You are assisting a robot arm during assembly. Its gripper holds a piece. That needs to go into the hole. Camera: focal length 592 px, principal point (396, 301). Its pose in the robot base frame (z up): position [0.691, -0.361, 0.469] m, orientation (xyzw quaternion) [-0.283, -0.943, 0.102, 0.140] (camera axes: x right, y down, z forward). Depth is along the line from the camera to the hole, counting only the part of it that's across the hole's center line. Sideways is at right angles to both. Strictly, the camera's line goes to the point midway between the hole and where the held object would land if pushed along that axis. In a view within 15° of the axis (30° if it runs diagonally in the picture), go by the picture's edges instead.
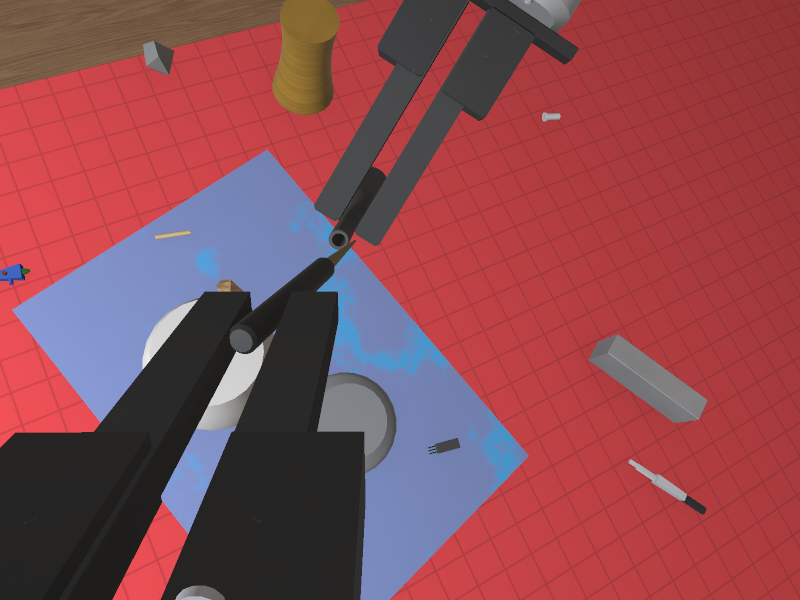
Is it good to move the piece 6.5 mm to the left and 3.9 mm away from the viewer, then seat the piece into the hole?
No. Swing the piece's back end 8° to the right, pivoting on its tip. Then make that move, and guide it straight in.
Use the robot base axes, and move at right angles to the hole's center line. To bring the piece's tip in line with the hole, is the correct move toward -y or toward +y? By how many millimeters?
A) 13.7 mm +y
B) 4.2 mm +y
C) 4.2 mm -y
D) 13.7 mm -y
C
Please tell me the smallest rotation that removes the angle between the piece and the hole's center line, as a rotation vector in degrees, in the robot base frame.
[-4, -4, 5]
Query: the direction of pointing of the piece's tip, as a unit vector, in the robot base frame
[-0.62, -0.26, -0.74]
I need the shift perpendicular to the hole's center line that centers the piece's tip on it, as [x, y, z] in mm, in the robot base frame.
[5.9, -4.2, -2.1]
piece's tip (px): (354, 240)
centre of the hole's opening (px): (338, 240)
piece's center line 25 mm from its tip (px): (338, 255)
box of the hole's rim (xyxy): [332, 233, 345, 246]
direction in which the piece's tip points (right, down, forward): [0.20, -0.32, 0.93]
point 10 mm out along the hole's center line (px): (335, 246)
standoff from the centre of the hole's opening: 2.4 mm
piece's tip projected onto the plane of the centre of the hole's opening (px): (355, 239)
